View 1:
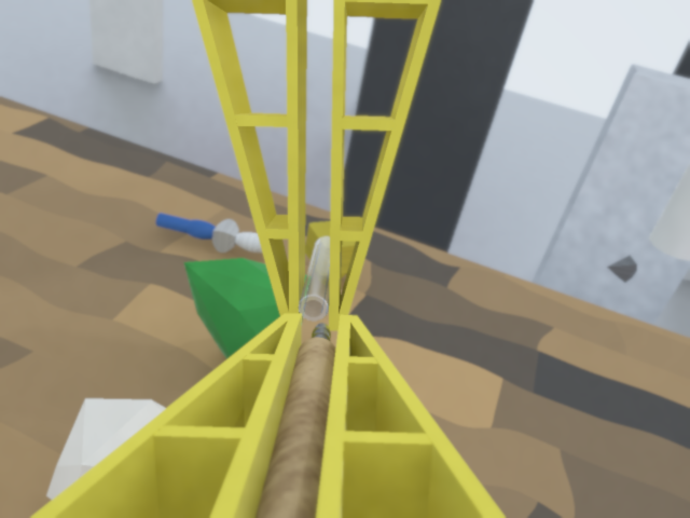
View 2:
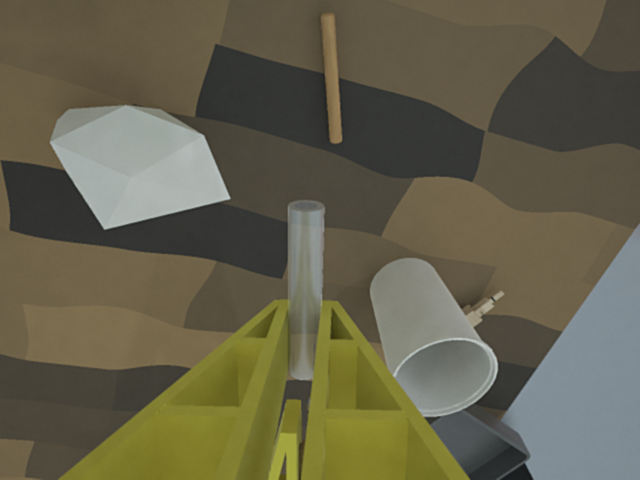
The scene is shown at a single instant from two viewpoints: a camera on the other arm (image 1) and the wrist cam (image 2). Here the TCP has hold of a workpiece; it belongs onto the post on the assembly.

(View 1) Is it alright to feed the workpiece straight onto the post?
No. Tilt the workpiece's rear end 7.3 degrees away from the viewer, pivoting on its leading end. Shift the workpiece 3.3 mm to the right and 1.7 mm away from the viewer. Then push it straight on.
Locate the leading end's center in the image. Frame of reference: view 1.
(313, 308)
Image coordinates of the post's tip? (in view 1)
(322, 329)
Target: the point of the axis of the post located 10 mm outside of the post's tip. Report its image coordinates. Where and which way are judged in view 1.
(324, 314)
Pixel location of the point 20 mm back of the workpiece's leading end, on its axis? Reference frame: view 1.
(320, 276)
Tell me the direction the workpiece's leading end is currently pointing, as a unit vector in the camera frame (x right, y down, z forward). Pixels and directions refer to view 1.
[-0.03, 0.38, -0.92]
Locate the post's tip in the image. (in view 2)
(316, 396)
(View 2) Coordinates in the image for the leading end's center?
(303, 370)
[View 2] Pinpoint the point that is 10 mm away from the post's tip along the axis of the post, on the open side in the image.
(316, 360)
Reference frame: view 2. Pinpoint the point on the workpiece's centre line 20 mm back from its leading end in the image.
(304, 298)
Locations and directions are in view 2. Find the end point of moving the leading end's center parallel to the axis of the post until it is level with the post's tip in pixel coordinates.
(303, 401)
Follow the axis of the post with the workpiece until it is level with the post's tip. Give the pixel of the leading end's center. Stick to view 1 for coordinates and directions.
(310, 320)
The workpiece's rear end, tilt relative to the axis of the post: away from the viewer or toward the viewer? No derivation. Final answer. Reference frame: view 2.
Toward
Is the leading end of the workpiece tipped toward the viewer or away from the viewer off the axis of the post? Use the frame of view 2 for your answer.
Away
